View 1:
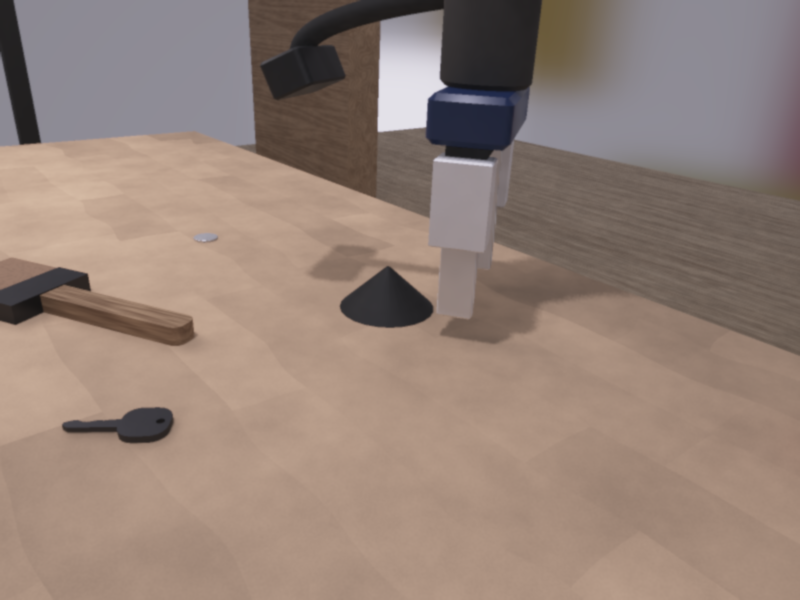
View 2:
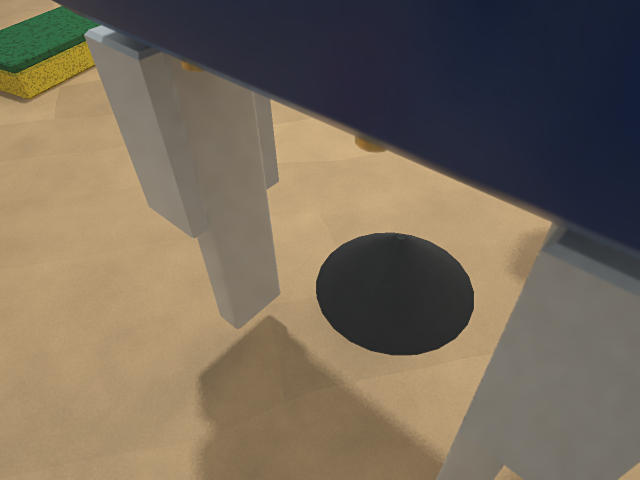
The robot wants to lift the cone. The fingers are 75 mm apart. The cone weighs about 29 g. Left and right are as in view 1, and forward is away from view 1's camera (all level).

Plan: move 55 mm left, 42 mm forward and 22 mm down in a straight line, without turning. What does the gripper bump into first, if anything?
The cone
